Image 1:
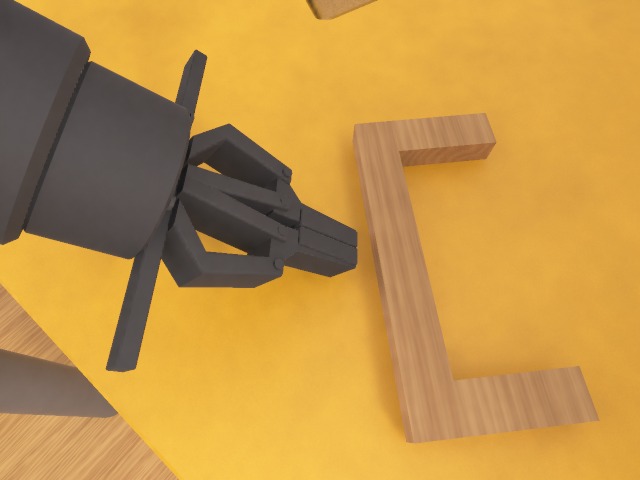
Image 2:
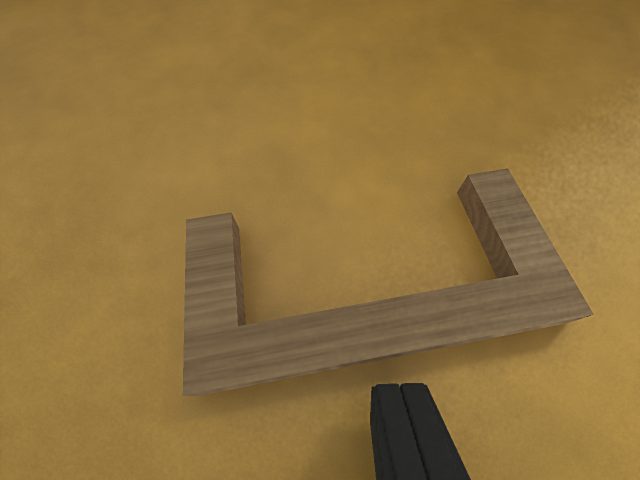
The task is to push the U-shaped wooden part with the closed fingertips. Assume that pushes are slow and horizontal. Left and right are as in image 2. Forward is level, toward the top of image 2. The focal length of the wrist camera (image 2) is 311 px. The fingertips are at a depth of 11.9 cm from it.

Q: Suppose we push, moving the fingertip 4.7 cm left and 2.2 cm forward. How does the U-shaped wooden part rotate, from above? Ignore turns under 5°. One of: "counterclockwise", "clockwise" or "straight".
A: clockwise

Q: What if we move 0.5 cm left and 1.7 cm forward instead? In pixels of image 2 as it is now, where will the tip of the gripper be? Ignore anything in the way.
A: [381, 358]
